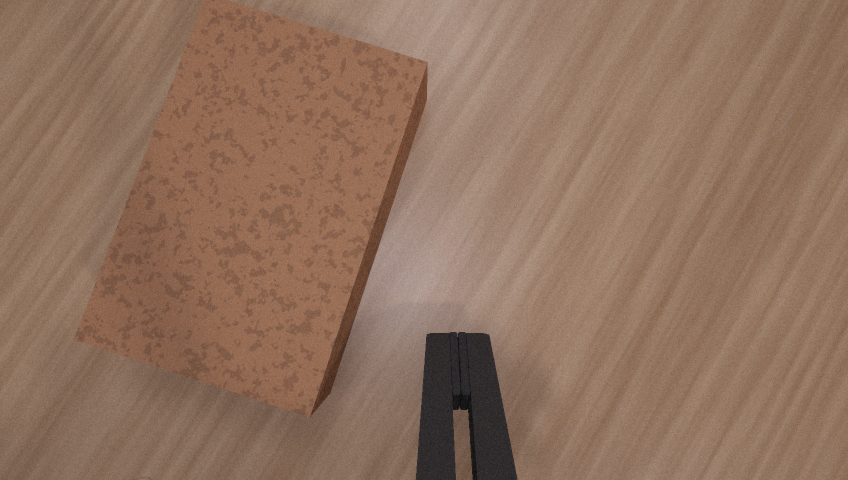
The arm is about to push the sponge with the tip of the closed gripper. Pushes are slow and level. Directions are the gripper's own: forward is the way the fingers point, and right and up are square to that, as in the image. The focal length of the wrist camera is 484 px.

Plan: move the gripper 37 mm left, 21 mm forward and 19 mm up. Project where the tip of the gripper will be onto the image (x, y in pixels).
(330, 240)

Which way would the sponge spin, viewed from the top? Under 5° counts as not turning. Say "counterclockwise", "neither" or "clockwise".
neither
